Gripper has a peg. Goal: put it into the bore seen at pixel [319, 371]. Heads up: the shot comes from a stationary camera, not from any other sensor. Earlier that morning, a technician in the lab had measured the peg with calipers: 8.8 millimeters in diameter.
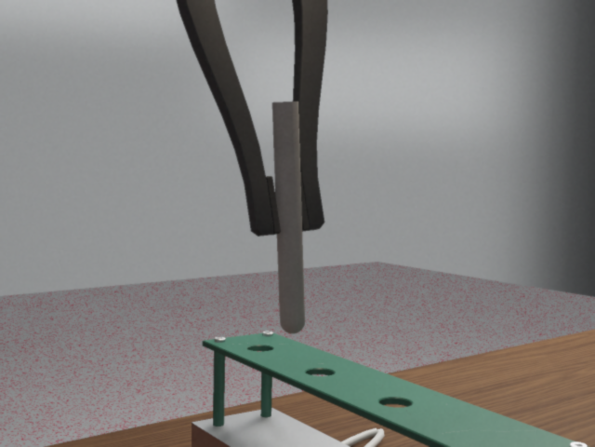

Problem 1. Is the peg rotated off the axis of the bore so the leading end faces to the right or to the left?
Right
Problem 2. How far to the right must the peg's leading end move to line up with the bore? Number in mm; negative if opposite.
10.0
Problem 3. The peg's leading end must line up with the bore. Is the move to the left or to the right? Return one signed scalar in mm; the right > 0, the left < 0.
10.0
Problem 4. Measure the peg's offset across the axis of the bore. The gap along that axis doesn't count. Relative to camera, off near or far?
Near
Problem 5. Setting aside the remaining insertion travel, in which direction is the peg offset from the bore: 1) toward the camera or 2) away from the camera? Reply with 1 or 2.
1
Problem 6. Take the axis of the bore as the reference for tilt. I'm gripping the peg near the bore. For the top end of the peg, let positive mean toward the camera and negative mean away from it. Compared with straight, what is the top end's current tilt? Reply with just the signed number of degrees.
2
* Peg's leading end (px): [292, 333]
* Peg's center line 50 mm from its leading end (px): [288, 188]
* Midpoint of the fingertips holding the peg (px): [289, 232]
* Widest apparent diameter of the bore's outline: 29 px
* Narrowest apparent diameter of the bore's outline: 8 px
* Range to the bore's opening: 31.2 cm
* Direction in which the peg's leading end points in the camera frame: [0.03, 0.99, 0.13]
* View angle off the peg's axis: 75 deg
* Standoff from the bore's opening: 19.4 mm
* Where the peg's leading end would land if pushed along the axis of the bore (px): [291, 388]
